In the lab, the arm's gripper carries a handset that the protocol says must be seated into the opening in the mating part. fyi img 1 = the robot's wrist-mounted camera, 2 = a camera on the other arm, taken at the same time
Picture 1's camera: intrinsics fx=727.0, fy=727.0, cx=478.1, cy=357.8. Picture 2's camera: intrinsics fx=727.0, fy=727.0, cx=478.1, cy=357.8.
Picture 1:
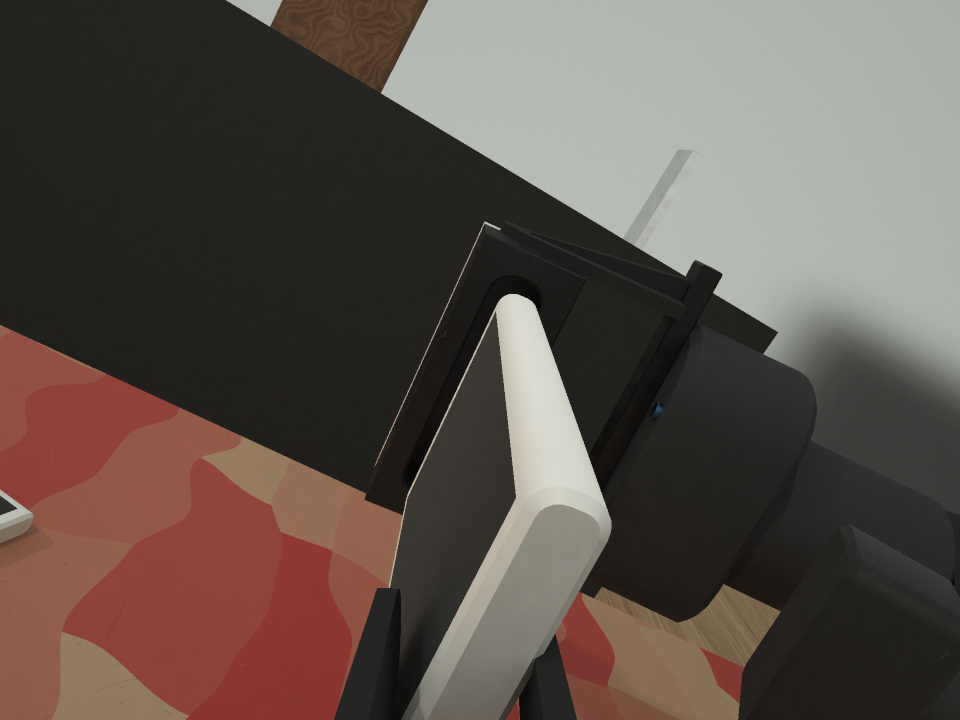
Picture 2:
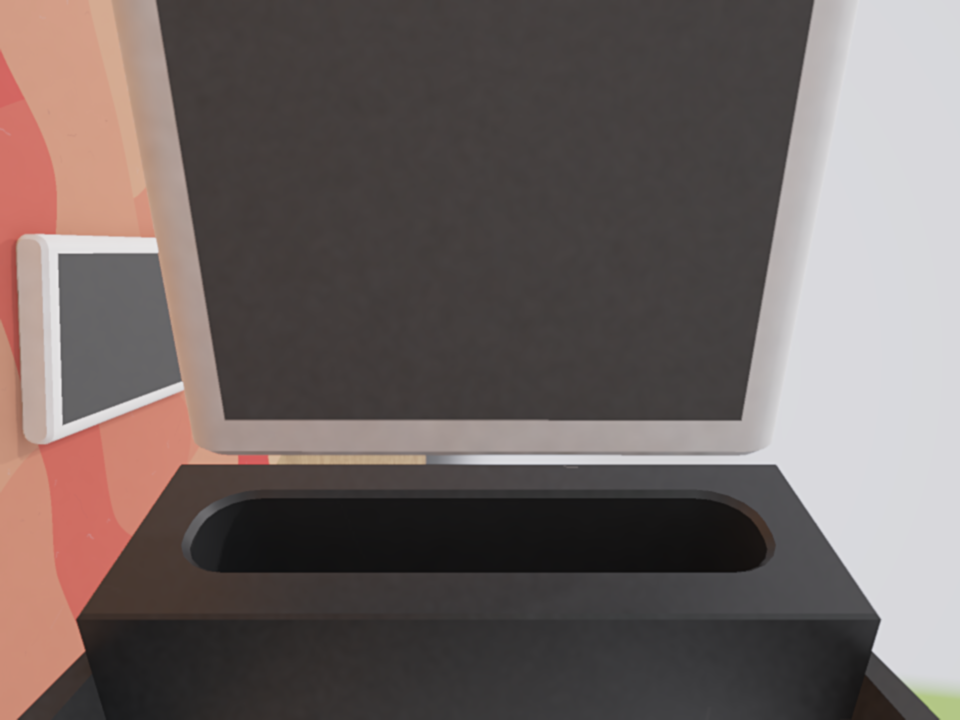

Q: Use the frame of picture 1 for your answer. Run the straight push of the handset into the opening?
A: Yes. It's lined up and straight, so slide it straight in.
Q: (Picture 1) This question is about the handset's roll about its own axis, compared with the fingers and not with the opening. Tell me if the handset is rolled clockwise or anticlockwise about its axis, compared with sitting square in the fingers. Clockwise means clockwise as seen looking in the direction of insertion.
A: Clockwise
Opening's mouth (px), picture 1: (470, 394)
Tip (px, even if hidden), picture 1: (469, 408)
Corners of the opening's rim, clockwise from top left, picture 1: (499, 270), (549, 293), (444, 507), (397, 488)
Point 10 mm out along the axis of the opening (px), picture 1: (470, 408)
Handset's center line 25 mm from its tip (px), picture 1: (468, 450)
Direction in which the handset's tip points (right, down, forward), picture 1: [0.00, -0.29, 0.96]
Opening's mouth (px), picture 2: (478, 527)
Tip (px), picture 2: (482, 437)
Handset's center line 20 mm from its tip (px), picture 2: (483, 262)
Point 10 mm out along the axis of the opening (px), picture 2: (478, 454)
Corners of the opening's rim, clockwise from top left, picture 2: (215, 493), (741, 493), (783, 568), (173, 568)
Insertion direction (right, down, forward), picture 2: [0.00, 0.91, 0.42]
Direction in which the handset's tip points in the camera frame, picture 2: [0.00, 0.91, 0.42]
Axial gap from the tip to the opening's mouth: 11.9 mm
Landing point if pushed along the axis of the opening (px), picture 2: (482, 525)
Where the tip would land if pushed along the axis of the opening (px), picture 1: (469, 392)
